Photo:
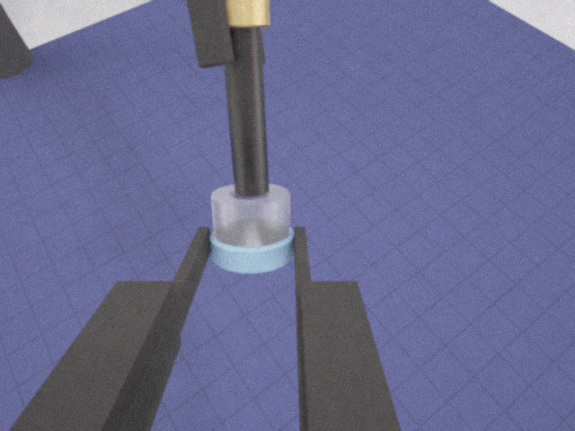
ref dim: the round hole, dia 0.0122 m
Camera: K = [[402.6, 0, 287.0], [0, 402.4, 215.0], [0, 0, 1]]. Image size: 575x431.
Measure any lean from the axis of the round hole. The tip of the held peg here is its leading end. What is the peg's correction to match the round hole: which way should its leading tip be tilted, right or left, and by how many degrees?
Left, 1.6 degrees

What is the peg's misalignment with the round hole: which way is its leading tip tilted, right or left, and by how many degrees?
Right, 1.6 degrees

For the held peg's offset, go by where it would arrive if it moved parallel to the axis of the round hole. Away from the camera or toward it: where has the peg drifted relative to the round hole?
Toward it

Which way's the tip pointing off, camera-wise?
Away from the camera.

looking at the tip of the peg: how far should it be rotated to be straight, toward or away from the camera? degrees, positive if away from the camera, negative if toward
-3.0°

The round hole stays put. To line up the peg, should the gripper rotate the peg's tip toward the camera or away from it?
Rotate the tip 3.0° toward the camera.
